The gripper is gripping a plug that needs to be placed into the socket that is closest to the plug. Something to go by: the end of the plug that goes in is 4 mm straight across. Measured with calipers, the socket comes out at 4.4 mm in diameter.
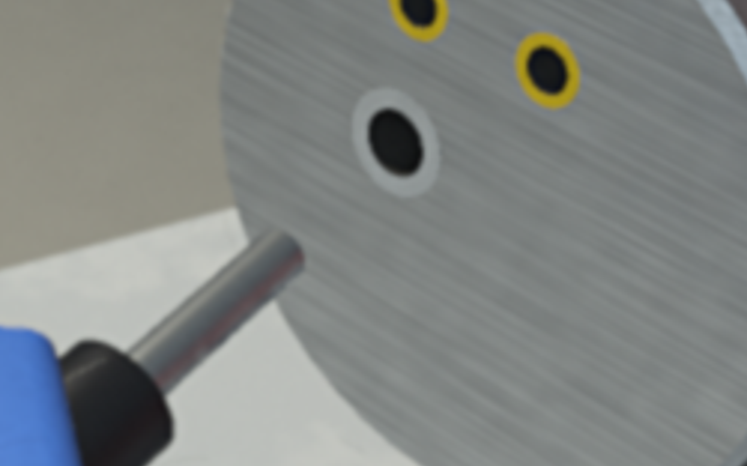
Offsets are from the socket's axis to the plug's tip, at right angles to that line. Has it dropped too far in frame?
Yes
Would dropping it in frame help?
No
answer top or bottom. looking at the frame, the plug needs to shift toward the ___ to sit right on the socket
top
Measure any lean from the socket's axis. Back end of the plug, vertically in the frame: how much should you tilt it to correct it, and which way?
11°, up
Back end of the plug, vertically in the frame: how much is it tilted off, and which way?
11°, down
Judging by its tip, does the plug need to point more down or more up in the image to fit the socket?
down
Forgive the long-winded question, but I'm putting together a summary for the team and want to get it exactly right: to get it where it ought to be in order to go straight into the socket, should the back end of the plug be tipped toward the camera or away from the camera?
Toward
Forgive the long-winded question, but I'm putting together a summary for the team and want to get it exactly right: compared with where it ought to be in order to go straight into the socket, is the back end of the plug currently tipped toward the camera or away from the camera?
Away
